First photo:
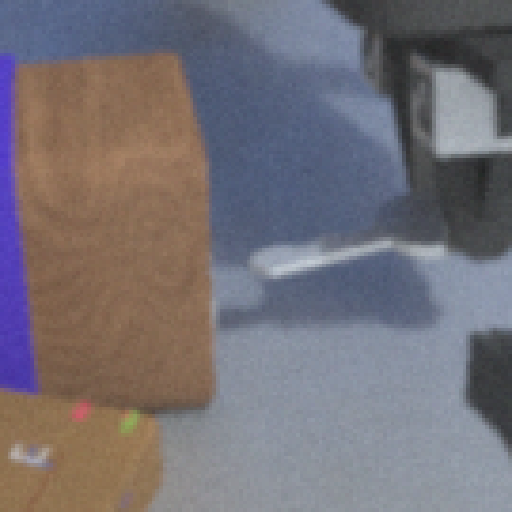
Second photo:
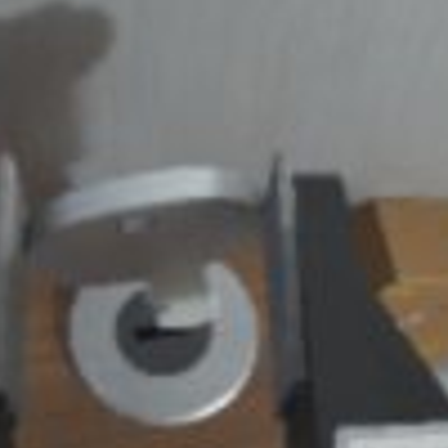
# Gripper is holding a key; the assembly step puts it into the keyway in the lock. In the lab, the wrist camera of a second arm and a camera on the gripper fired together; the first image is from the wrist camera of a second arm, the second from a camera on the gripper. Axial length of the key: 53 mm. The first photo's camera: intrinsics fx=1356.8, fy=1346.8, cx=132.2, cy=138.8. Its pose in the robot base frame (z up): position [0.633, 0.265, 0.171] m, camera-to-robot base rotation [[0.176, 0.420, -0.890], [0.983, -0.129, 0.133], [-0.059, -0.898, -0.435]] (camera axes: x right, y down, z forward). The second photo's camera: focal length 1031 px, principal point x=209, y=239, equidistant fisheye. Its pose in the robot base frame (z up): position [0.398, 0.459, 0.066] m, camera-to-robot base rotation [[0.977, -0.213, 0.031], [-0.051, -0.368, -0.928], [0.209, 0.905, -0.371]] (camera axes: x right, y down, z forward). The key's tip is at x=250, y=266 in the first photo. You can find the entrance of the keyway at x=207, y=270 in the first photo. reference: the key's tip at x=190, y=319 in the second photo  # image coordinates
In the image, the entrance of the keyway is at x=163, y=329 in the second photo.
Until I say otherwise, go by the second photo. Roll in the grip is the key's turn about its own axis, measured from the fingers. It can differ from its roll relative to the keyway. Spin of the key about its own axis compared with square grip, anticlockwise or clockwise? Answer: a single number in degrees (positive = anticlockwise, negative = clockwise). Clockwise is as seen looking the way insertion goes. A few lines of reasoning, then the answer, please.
Across its tip, its midline runs from x=181, y=321 to x=199, y=317
Square in the fingers, that would run from x=181, y=320 to x=199, y=319
So it's rolled about 9° anticlockwise
Answer: 9
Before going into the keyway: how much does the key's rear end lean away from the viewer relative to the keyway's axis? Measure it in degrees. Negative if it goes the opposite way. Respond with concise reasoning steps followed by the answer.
Tip at x=190, y=319
50 mm back along its center line: x=129, y=203
If it were straight, that would be at x=208, y=149
The difference has a component of 55.5 px toward the viewer
At about 9.75 px/mm, that's 55.5 / 9.75 = 5.7 mm
Its rear end leans asin(5.7 / 50) = 7° that way, so its tip points away from the viewer
Answer: -7
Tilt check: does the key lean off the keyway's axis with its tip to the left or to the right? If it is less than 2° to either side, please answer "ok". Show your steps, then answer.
Tip at x=190, y=319
50 mm back along its center line: x=129, y=203
If it were straight, that would be at x=208, y=149
The difference has a component of 74.2 px to the left
At about 10.88 px/mm, that's 74.2 / 10.88 = 6.8 mm
Its rear end leans asin(6.8 / 50) = 8° that way, so its tip points to the right
Answer: Right
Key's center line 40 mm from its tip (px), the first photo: x=429, y=222
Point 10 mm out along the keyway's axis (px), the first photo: x=254, y=266
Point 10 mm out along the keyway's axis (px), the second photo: x=163, y=307
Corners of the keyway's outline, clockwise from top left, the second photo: x=132, y=328, x=191, y=317, x=194, y=331, x=135, y=342
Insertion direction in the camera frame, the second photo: [-0.05, 0.39, 0.92]
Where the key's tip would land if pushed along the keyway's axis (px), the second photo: x=188, y=338
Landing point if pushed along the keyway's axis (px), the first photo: x=208, y=270
